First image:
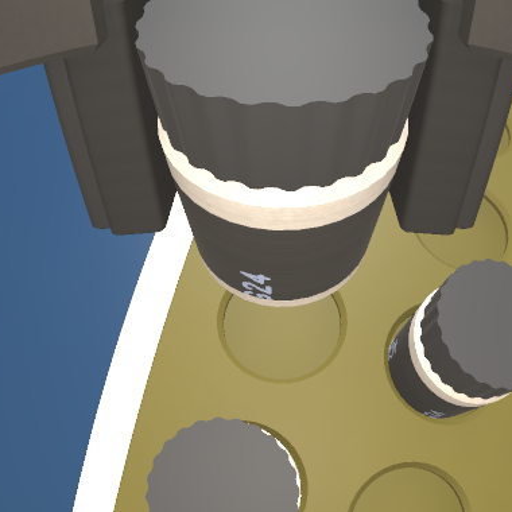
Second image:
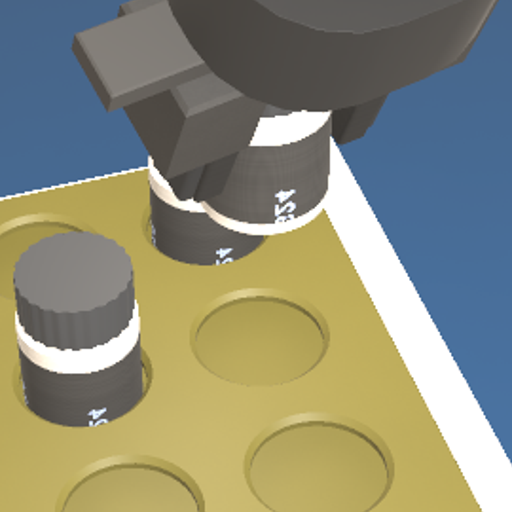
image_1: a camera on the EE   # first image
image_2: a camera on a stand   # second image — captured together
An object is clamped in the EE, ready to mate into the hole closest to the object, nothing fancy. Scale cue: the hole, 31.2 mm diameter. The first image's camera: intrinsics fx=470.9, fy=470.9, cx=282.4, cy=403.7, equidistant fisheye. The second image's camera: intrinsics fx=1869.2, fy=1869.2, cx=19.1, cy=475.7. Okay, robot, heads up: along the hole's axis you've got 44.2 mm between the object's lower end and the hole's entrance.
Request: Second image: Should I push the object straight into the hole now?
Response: Yes. It's lined up and straight, so slide it straight in.
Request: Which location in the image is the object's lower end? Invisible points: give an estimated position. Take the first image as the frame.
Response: x=282, y=233
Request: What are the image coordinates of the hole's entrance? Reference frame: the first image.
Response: x=282, y=319
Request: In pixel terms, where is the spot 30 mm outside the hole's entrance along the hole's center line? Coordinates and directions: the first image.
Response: x=282, y=271
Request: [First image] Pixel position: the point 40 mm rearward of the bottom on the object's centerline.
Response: x=283, y=49
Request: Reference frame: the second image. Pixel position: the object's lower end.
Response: x=263, y=198
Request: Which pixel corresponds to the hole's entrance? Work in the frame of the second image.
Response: x=259, y=335
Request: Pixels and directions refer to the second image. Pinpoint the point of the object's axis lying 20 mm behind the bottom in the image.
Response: x=264, y=127
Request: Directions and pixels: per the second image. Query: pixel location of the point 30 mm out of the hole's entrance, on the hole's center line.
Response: x=260, y=243
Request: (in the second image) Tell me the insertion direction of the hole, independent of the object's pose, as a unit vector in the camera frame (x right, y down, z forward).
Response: [0.09, 0.66, 0.75]
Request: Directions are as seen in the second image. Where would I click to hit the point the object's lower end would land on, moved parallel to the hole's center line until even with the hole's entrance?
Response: x=261, y=338
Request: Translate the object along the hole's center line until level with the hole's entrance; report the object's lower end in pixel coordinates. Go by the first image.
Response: x=281, y=316
